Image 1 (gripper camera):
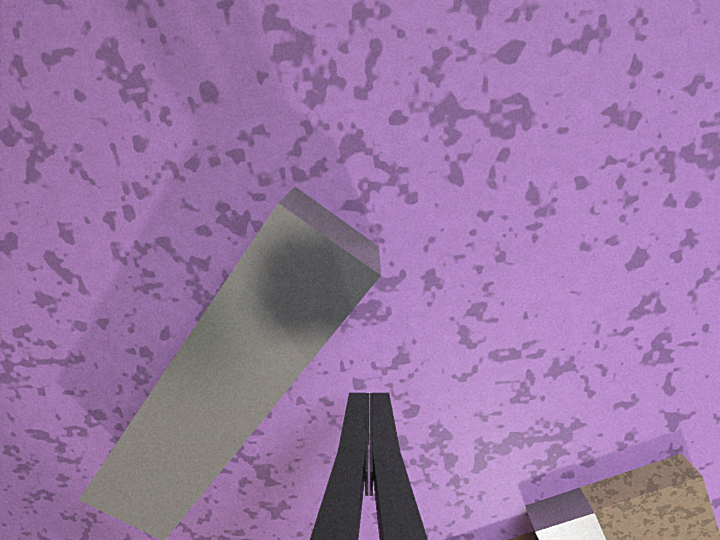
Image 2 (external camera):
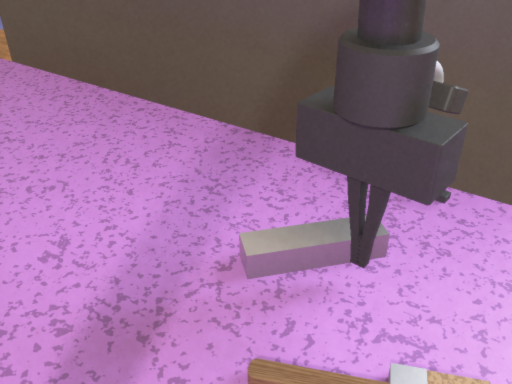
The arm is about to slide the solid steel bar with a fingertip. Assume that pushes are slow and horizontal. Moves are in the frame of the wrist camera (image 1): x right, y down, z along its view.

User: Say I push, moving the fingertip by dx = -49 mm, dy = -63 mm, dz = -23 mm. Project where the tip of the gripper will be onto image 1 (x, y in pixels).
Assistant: (206, 216)

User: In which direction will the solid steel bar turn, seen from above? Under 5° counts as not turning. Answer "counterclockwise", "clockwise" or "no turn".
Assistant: counterclockwise
